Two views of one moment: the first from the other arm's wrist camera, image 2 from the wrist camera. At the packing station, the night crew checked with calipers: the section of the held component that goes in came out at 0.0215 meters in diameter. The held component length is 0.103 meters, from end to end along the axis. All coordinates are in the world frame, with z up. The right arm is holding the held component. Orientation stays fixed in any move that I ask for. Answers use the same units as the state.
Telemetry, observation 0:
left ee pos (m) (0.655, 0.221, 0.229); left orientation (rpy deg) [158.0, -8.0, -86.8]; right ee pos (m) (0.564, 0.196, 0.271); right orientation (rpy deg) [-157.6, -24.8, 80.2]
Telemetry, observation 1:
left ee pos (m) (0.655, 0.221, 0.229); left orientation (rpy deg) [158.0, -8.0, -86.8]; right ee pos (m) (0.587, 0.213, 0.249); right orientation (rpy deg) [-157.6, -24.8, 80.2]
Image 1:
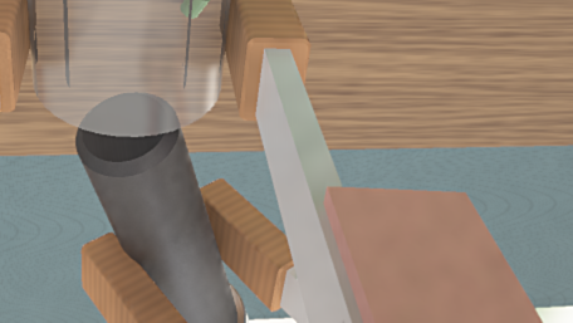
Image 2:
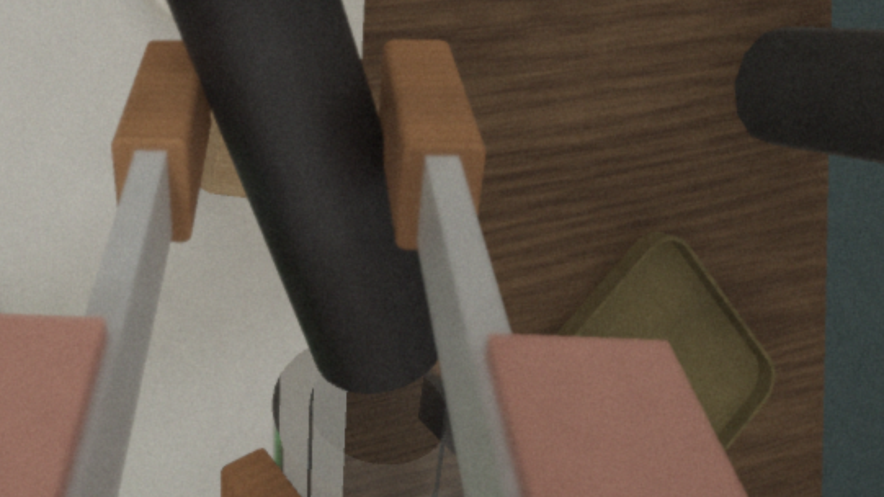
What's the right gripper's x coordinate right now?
0.587
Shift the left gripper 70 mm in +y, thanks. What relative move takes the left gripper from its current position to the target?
(0.000, 0.070, 0.000)
